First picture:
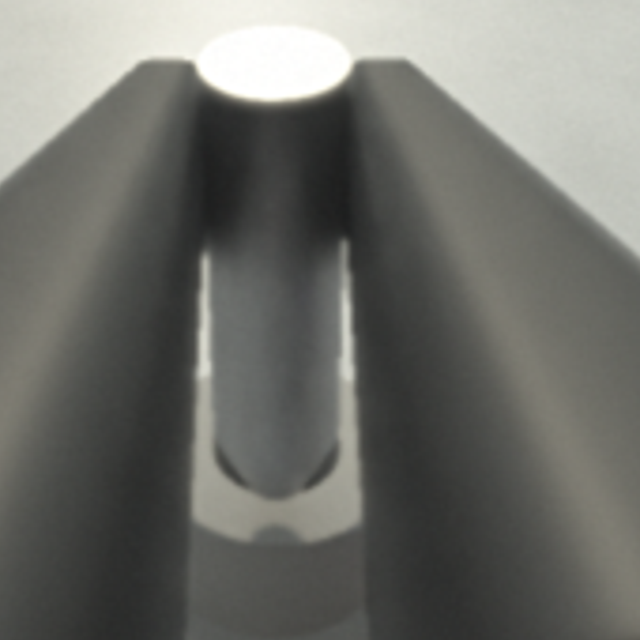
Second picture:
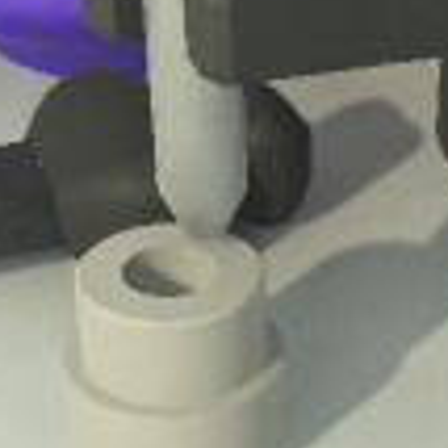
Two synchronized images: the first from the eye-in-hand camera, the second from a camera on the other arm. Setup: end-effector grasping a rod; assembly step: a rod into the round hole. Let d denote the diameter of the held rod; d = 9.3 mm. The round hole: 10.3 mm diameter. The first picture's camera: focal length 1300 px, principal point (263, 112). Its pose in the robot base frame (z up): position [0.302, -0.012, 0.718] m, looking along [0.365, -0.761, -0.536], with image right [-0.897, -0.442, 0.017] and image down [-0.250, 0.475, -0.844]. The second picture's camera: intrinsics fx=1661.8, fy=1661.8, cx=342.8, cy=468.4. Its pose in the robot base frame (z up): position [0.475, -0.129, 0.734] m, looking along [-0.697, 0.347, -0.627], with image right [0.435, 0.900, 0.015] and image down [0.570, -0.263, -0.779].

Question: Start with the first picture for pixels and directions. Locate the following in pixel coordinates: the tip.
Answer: (276, 479)
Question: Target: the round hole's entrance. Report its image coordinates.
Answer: (276, 445)
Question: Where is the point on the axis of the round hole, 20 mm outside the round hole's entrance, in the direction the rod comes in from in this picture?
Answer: (282, 248)
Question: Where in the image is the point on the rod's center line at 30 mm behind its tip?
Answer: (274, 137)
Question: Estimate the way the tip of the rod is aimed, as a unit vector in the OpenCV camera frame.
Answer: [0.01, 0.87, 0.49]
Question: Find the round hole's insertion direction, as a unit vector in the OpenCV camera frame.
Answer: [-0.02, 0.84, 0.54]
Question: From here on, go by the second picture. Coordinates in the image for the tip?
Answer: (205, 229)
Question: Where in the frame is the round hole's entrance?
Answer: (170, 270)
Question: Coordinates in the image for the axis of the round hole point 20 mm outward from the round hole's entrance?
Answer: (159, 97)
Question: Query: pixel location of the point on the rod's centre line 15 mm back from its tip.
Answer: (197, 105)
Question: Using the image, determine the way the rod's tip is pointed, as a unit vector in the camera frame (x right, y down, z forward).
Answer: [0.00, 0.74, 0.67]
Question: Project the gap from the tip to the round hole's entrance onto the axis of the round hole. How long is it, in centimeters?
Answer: 0.2 cm
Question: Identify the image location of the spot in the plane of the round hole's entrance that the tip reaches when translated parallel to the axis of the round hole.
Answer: (206, 249)
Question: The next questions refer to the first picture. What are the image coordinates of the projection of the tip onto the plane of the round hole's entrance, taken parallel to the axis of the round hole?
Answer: (275, 501)
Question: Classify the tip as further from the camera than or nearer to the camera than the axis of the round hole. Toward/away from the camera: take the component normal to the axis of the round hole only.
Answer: nearer
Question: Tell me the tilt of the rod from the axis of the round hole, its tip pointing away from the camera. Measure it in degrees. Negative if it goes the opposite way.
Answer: -3
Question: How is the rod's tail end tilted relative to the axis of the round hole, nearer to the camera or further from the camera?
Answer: further
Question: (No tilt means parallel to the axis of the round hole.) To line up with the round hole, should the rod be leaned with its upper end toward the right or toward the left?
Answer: Its upper end should be leaned toward the right.
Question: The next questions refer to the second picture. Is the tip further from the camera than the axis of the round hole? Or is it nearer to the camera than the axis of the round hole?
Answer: further
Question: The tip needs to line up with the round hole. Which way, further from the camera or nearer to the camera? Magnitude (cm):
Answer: nearer, 0.4 cm
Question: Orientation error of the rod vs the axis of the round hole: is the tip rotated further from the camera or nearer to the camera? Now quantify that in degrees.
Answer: further, 3 degrees
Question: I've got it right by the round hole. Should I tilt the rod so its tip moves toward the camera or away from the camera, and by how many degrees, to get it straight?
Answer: Tip toward the camera, 3°
